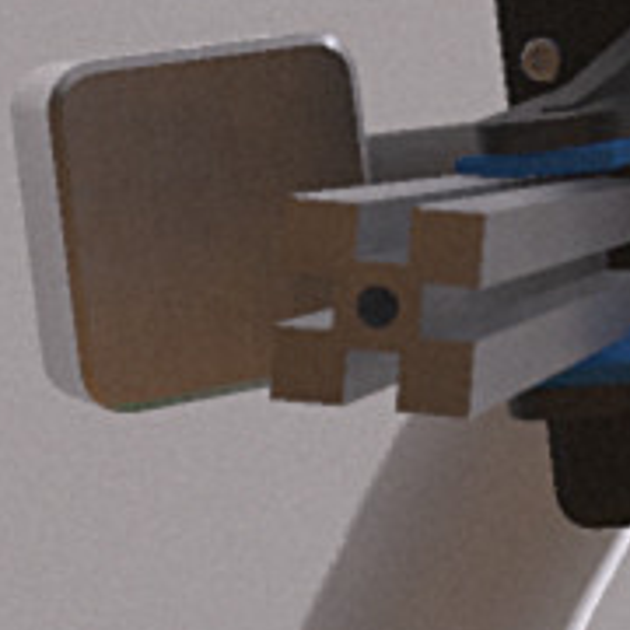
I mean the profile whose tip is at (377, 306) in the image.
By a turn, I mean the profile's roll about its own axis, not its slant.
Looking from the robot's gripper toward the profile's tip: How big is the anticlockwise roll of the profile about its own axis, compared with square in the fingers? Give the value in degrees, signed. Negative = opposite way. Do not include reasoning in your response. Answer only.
11
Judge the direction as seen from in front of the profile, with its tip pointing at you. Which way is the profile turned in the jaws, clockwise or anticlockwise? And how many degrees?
clockwise, 11°
